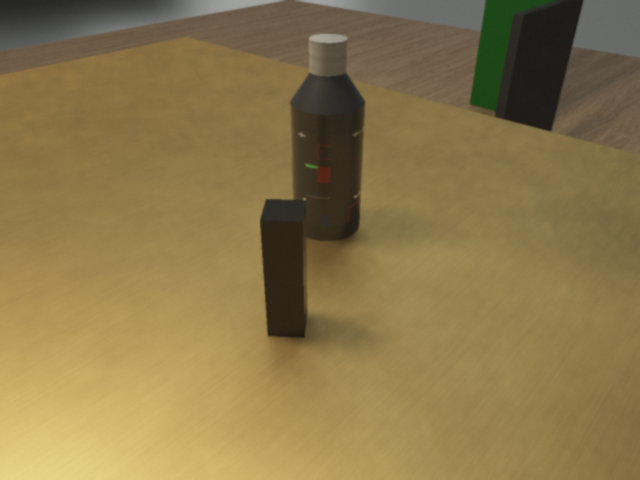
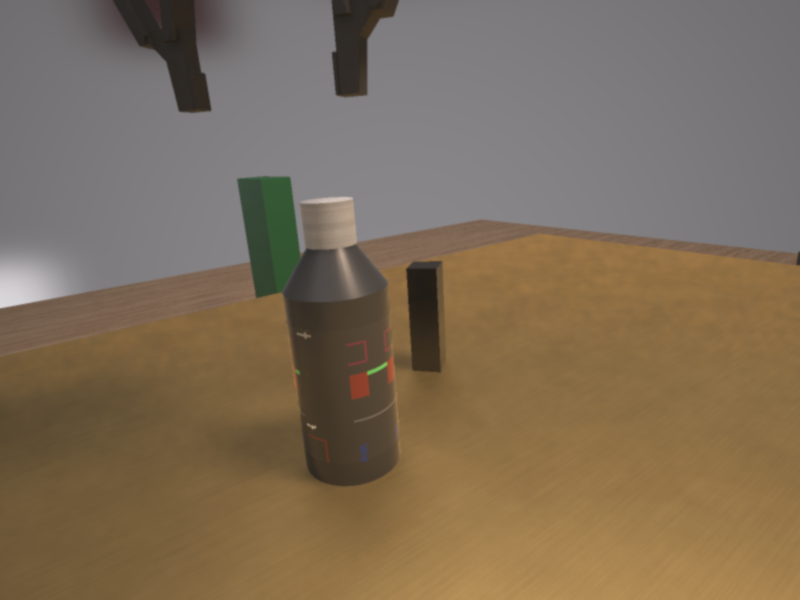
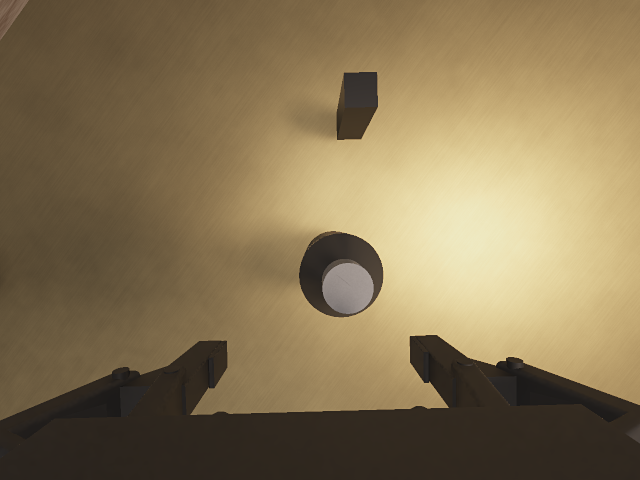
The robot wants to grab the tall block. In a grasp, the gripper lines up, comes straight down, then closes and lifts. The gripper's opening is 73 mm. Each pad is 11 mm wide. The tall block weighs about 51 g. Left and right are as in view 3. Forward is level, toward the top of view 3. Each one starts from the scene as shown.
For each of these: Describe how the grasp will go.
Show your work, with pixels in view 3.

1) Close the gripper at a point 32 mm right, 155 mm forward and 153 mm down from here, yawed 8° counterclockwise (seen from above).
Open fingertips: (312, 109) and (397, 96)
Their height above the table: 52 mm
Way in: clear.
The fingers overlap it by 37 mm from their tips.
Width at the pads: 25 mm
Once gripped, the pads press on it about 5° from head-on.
Weight: about 51 g
Center of mass: (353, 111), 4 mm horizontally from the middle of where it's gripped
The pads can hold that.
Answer: It's held firmly, and lifts cleanly.

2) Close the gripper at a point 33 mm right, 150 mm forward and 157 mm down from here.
Open fingertips: (313, 111) and (398, 110)
Their height above the table: 48 mm
Way in: clear.
The fingers overlap it by 41 mm from their tips.
Width at the pads: 24 mm
Once gripped, the pads press on it head-on.
Weight: about 51 g
Center of mass: (353, 111), 1 mm horizontally from the middle of where it's gripped
The pads can hold that.
Answer: It's held firmly, and lifts cleanly.

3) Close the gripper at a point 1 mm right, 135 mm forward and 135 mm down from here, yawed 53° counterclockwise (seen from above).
Open fingertips: (291, 158) and (344, 83)
Their height above the table: 70 mm
Way in: a finger hits the tall block at (349, 72).
Answer: A finger hits the tall block on the way in.

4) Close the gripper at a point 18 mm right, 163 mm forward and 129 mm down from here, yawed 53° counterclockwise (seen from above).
Open fingertips: (312, 119) and (368, 42)
Their height above the table: 76 mm
Way in: clear.
The fingers overlap it by 13 mm from their tips.
They meet a corner or a slope.
That's too steep for friction to hold.
Answer: It slips out as the fingers close.

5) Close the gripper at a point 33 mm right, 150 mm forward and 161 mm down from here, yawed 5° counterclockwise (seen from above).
Open fingertips: (313, 117) and (396, 107)
Their height above the table: 44 mm
Way in: clear.
The fingers overlap it by 45 mm from their tips.
Width at the pads: 25 mm
Once gripped, the pads press on it head-on.
Weight: about 51 g
Center of mass: (353, 111), 1 mm horizontally from the middle of where it's gripped
The pads can hold that.
Answer: It's held firmly, and lifts cleanly.

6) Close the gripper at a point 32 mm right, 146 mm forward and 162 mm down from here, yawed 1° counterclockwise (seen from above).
Open fingertips: (312, 119) and (395, 116)
Their height above the table: 43 mm
Way in: clear.
The fingers overlap it by 46 mm from their tips.
Width at the pads: 24 mm
Once gripped, the pads press on it head-on.
Weight: about 51 g
Center of mass: (353, 111), 5 mm horizontally from the middle of where it's gripped
The pads can hold that.
Answer: It's held firmly, and lifts cleanly.

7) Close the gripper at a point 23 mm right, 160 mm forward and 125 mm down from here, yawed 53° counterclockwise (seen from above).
Open fingertips: (319, 121) and (375, 43)
Their height above the table: 80 mm
Way in: clear.
The fingers overlap it by 9 mm from their tips.
They meet a corner or a slope.
That's too steep for friction to hold.
Answer: It slips out as the fingers close.

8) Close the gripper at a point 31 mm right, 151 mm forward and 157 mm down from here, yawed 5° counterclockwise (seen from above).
Open fingertips: (310, 114) and (394, 104)
Their height above the table: 48 mm
Way in: clear.
The fingers overlap it by 41 mm from their tips.
Width at the pads: 25 mm
Once gripped, the pads press on it head-on.
Weight: about 51 g
Center of mass: (353, 111), 1 mm horizontally from the middle of where it's gripped
The pads can hold that.
Answer: It's held firmly, and lifts cleanly.
